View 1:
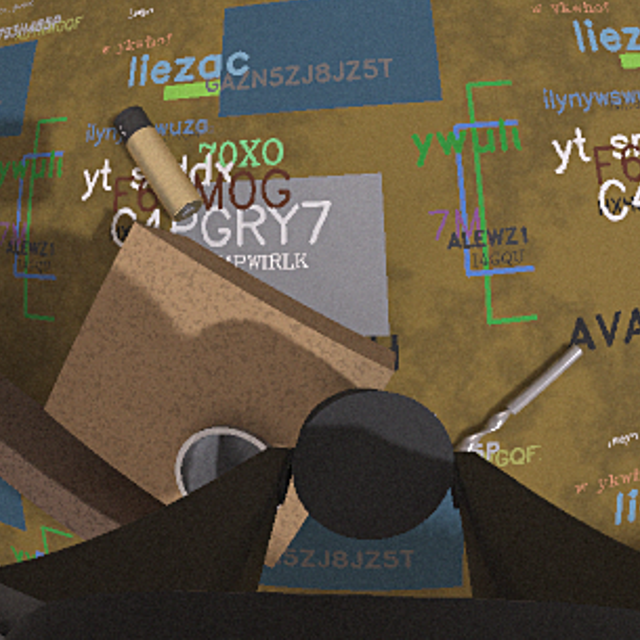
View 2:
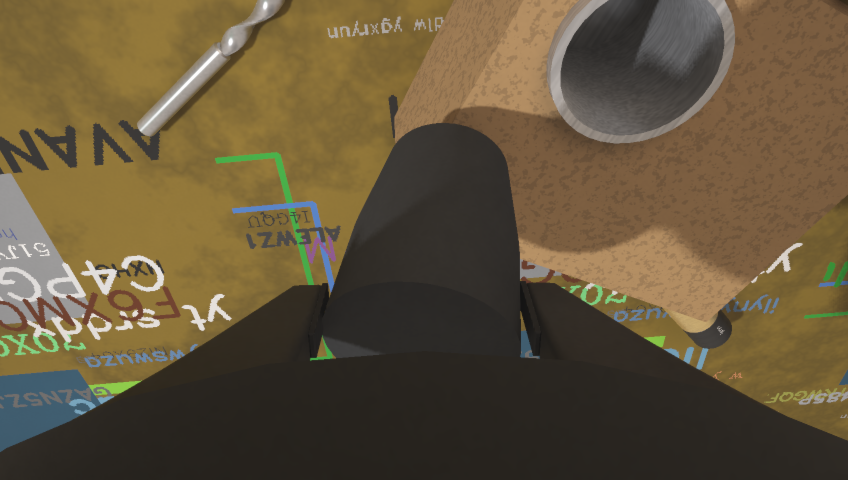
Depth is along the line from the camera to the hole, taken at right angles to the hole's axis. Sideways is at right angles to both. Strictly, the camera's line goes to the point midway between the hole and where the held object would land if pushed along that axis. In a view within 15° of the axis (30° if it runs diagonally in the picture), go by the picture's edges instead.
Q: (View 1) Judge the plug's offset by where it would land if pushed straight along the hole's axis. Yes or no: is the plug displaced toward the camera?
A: Yes
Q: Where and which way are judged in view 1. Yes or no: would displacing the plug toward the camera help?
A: No
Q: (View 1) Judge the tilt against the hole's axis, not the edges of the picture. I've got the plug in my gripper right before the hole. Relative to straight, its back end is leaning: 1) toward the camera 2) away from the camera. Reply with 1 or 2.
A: 1
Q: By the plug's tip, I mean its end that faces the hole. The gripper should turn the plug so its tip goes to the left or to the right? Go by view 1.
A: So the tip goes to the right.
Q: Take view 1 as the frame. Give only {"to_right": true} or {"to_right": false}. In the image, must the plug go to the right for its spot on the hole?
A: {"to_right": false}
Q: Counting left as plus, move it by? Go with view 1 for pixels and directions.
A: 21.2 mm
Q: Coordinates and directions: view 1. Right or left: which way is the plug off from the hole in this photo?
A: It's off to the right.
